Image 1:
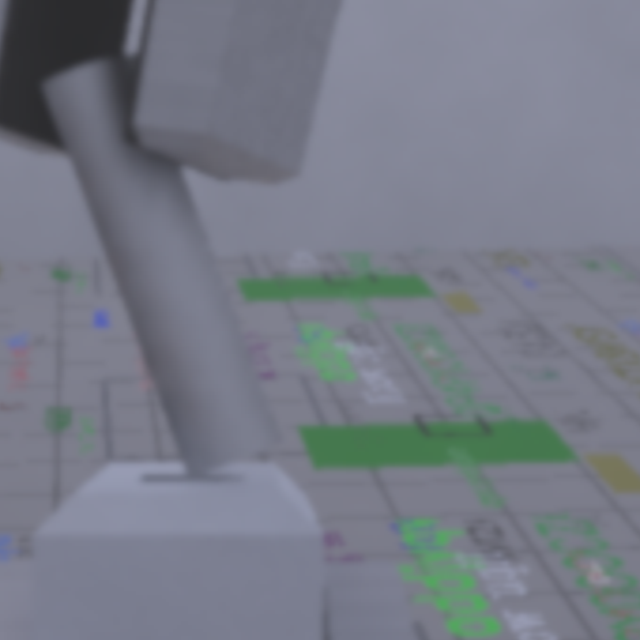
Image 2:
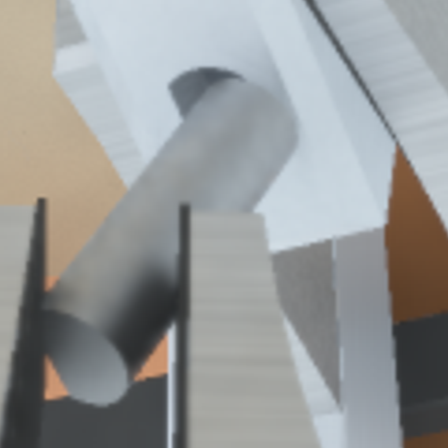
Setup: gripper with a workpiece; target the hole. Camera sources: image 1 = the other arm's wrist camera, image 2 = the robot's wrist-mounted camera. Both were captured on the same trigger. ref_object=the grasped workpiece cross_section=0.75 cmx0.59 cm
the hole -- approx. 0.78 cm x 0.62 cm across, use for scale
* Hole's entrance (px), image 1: (179, 477)
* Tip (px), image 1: (222, 462)
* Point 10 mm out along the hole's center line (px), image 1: (179, 305)
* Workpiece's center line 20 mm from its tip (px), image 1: (102, 139)
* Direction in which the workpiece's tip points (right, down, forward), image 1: [0.35, 0.94, -0.04]
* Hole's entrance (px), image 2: (213, 115)
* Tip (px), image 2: (249, 122)
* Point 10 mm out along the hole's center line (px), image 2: (190, 195)
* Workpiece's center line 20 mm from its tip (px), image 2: (105, 315)
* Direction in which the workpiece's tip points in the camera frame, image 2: [0.46, -0.51, 0.73]
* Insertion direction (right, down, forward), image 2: [0.16, -0.42, 0.89]
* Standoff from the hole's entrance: 1 mm
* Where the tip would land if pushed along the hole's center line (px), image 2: (251, 115)
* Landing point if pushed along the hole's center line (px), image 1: (222, 478)
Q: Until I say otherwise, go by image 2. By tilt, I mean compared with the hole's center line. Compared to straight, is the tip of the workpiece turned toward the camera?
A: Yes
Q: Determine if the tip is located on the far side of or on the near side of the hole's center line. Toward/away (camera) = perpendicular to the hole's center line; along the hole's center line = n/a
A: Near side
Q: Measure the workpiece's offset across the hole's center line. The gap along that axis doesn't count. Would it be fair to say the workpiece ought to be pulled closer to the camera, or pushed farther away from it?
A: pushed
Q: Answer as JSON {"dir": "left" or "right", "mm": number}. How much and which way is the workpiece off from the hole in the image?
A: {"dir": "right", "mm": 3}
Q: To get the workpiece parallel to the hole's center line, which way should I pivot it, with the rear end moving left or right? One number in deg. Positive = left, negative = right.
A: -16
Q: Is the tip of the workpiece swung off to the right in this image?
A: Yes.
